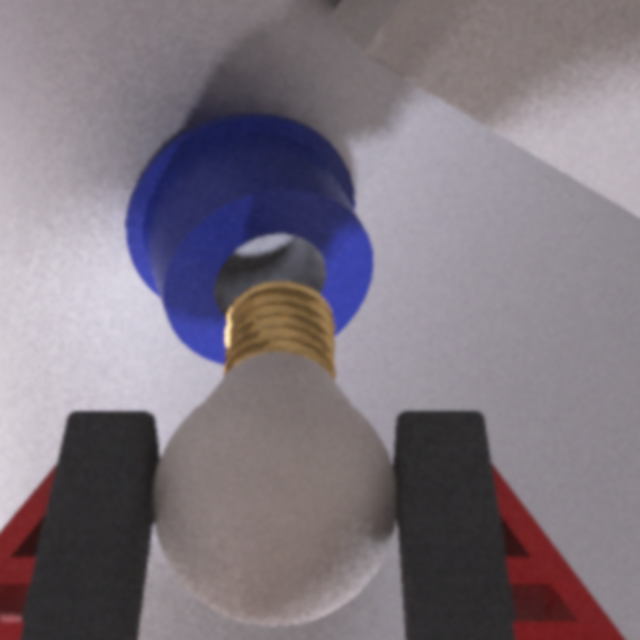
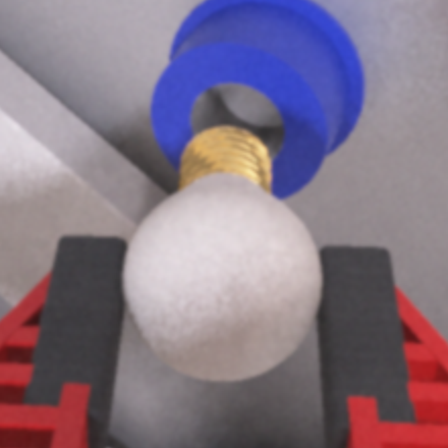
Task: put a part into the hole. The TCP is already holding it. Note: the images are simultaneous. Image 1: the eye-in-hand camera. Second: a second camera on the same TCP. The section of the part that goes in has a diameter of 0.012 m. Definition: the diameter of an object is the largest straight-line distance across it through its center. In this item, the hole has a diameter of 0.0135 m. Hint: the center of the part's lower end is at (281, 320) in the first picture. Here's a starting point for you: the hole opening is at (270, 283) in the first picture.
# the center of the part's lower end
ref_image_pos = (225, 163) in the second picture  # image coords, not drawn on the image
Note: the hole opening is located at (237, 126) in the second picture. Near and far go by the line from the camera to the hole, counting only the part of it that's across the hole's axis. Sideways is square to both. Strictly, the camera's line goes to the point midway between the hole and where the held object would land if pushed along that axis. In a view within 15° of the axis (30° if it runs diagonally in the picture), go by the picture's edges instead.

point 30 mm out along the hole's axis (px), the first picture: (351, 462)
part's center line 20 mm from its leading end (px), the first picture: (277, 453)
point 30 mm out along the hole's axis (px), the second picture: (161, 251)
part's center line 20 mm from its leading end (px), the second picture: (222, 251)
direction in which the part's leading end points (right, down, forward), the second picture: [0.07, -0.58, 0.81]
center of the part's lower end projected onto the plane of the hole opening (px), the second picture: (243, 133)
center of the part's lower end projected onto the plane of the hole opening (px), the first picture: (263, 278)
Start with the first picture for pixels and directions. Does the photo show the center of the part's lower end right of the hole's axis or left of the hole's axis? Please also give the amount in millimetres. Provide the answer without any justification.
0.6 mm left
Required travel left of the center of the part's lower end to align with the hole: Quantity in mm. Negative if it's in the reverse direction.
-0.6
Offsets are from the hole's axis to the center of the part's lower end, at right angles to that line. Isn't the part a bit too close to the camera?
Yes
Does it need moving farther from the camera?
Yes.
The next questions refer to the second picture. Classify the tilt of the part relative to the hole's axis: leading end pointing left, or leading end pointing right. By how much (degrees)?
14 degrees left
